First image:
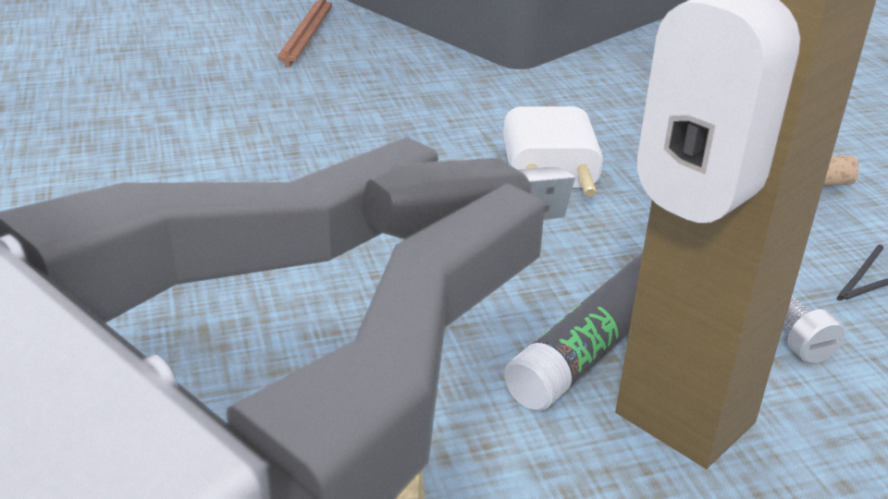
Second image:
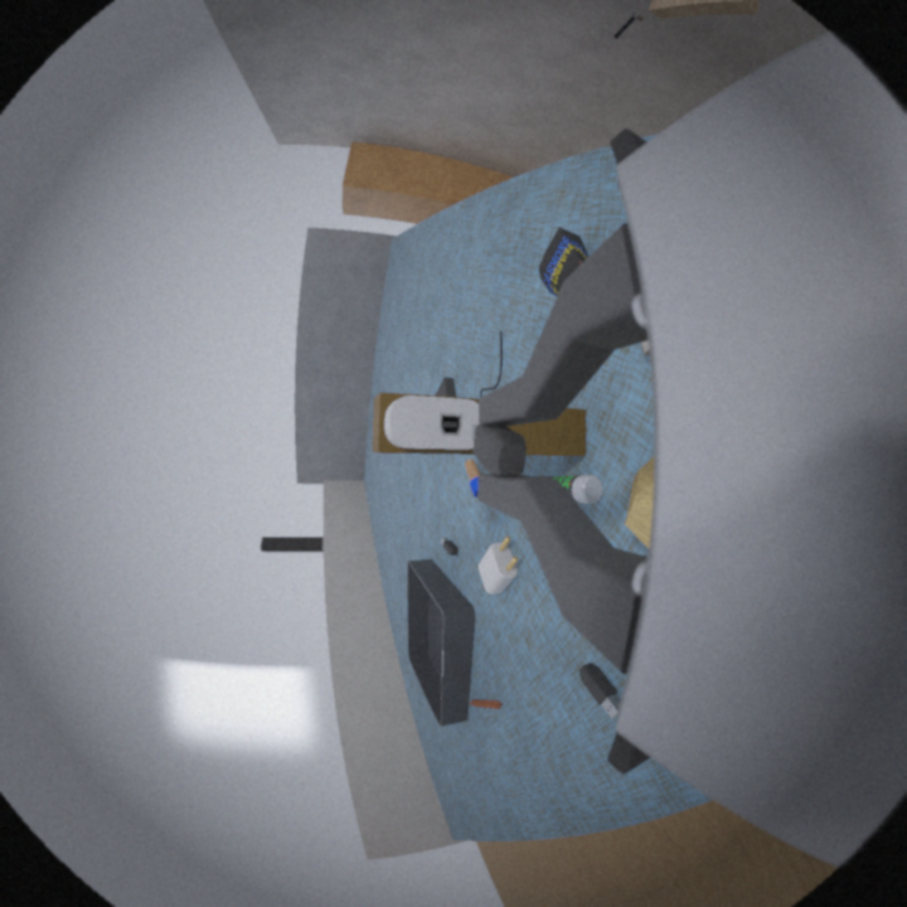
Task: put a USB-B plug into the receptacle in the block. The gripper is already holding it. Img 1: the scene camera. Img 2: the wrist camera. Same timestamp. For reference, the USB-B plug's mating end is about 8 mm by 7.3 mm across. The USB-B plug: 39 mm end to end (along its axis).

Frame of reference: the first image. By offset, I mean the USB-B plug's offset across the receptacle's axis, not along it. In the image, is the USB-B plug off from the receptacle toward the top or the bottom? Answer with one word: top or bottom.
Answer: top
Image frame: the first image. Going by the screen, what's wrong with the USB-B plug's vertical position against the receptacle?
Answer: It's high
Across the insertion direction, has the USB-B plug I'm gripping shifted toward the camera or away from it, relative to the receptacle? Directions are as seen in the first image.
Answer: It has shifted away from the camera.
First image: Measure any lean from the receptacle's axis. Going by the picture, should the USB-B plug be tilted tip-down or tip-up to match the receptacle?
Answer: tip-up
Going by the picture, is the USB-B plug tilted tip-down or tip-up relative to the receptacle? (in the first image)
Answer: tip-down
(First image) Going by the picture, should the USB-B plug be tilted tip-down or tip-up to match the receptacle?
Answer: tip-up
